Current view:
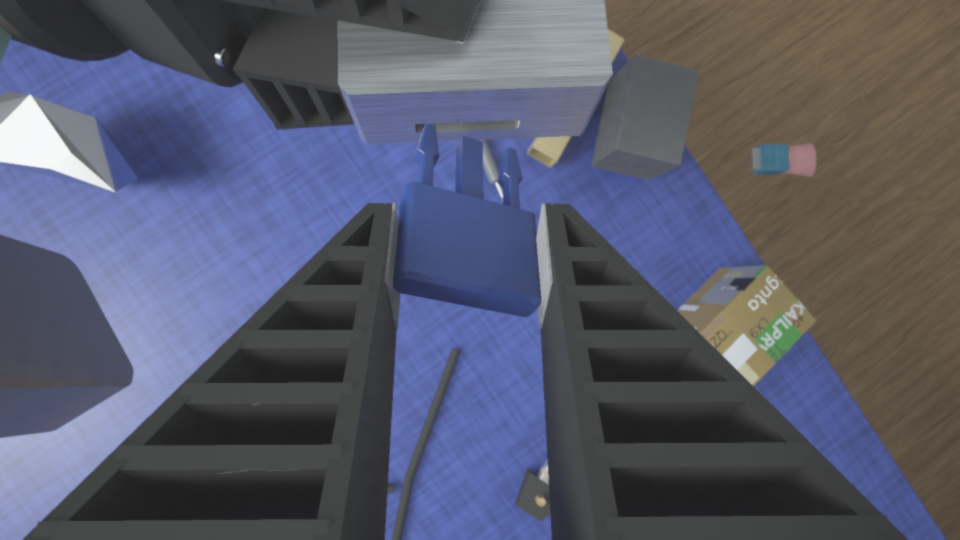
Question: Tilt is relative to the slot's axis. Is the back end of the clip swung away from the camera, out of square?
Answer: No
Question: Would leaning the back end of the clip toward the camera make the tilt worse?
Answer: Yes
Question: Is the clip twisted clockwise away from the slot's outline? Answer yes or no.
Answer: Yes
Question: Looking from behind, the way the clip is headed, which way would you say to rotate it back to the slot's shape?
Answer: Counterclockwise.
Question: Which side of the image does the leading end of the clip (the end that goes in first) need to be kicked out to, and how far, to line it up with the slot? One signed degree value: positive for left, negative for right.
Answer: 2.4°
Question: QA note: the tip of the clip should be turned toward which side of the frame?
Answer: Left
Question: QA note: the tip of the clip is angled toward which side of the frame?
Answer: Right
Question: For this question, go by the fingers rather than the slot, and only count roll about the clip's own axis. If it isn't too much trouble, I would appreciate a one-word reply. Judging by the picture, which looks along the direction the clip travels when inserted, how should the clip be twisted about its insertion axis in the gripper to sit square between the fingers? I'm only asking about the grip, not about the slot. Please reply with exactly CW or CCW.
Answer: CCW
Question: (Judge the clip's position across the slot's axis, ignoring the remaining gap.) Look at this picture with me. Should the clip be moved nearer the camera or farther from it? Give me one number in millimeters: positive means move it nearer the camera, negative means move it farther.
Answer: -5.6 mm
